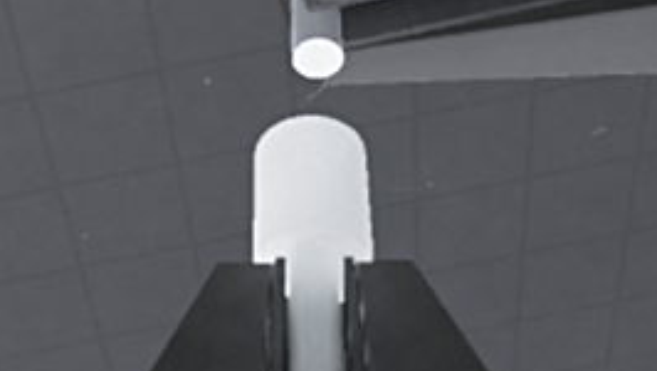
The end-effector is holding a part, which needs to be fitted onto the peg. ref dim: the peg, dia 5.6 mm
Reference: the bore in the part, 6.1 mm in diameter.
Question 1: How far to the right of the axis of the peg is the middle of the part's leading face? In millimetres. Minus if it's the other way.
-1
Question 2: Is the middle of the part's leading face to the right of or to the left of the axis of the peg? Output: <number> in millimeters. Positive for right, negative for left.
-1
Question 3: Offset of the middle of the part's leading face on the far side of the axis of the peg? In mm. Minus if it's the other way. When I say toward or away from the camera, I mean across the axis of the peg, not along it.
0
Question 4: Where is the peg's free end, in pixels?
(317, 58)
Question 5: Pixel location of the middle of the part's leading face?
(310, 154)
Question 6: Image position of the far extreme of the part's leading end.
(311, 192)
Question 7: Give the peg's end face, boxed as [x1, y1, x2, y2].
[293, 39, 342, 76]
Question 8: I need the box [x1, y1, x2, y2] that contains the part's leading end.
[256, 114, 364, 192]
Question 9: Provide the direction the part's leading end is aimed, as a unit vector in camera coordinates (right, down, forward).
[0.04, -0.68, 0.73]
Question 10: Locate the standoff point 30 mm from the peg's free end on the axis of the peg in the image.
(323, 258)
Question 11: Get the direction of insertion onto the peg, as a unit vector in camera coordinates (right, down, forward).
[0.05, -0.70, 0.71]
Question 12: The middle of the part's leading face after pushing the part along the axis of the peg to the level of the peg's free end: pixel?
(308, 57)
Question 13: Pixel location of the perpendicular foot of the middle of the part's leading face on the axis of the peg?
(320, 156)
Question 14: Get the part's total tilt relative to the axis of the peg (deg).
1°
